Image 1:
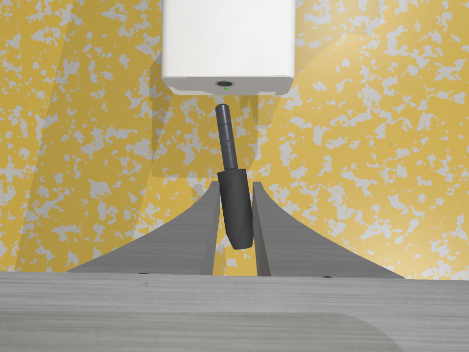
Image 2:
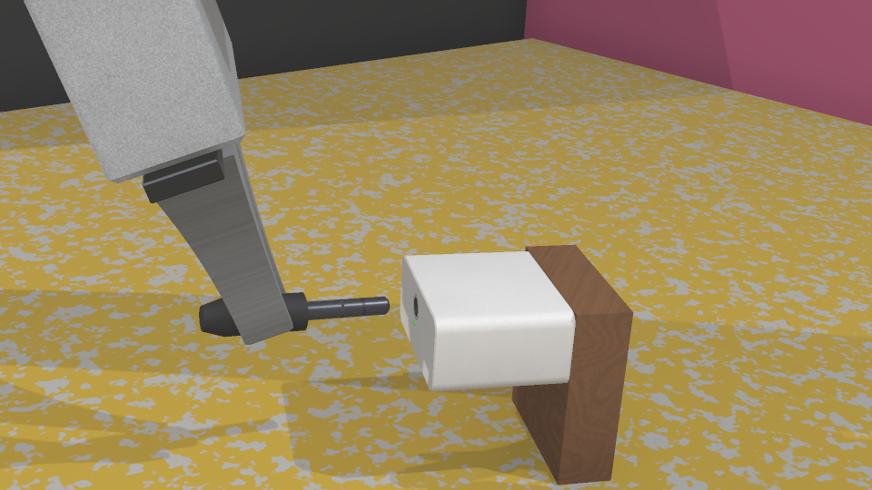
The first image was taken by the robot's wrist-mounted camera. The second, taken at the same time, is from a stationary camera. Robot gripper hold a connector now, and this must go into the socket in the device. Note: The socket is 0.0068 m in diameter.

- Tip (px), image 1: (221, 105)
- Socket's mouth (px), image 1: (224, 83)
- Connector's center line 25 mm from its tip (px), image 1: (229, 160)
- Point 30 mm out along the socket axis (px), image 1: (223, 150)
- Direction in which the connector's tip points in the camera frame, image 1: [-0.15, -0.99, 0.06]
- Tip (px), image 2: (387, 305)
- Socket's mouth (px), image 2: (416, 306)
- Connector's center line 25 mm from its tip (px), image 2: (317, 310)
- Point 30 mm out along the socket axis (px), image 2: (329, 310)
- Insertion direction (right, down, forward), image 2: [0.98, -0.03, 0.22]
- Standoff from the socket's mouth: 9.9 mm
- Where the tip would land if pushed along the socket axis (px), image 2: (415, 303)
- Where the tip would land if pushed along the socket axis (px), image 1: (222, 83)
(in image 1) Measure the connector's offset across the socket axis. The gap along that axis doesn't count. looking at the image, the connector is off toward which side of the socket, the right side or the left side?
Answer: the left side
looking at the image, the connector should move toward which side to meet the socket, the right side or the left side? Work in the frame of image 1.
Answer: the right side
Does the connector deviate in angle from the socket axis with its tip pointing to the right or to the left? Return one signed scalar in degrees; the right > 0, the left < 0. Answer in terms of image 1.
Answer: -9
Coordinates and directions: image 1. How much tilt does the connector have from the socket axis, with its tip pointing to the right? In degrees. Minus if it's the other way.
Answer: -9
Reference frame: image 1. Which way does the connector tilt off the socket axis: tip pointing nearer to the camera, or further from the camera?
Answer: Further
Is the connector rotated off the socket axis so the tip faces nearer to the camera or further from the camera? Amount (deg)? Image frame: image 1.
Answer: 4° further
